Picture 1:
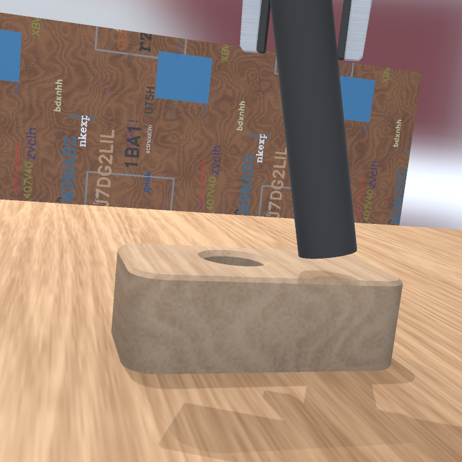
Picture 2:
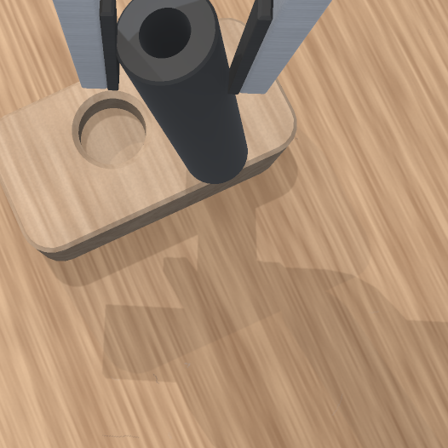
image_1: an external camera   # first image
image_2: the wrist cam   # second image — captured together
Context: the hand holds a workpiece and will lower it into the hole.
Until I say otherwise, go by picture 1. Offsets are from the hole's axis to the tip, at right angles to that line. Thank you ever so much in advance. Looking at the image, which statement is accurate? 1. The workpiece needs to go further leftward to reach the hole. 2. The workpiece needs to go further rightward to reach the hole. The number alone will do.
1
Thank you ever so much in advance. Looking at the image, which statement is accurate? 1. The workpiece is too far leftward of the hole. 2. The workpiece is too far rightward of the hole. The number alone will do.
2
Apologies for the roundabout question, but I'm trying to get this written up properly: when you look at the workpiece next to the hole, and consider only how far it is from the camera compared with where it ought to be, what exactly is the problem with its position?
It's too close to the camera
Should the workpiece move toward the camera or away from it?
away
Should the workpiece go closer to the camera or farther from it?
Farther
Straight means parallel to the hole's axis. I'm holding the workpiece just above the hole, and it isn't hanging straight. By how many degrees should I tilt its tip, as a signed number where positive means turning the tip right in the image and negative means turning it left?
-13°
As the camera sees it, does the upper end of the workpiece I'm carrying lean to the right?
No
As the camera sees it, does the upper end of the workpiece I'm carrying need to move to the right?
Yes
